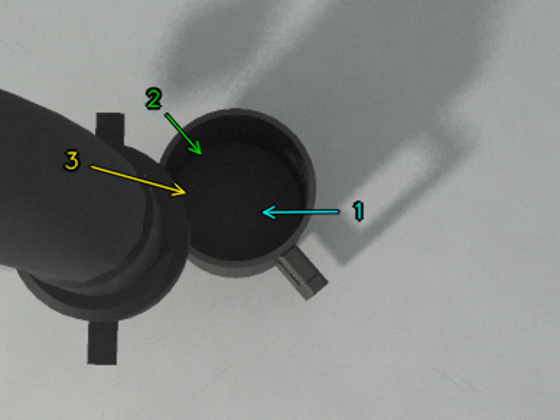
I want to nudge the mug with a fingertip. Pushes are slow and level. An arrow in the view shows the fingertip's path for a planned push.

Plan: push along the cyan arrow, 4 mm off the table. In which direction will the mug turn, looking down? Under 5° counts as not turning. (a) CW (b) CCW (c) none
c
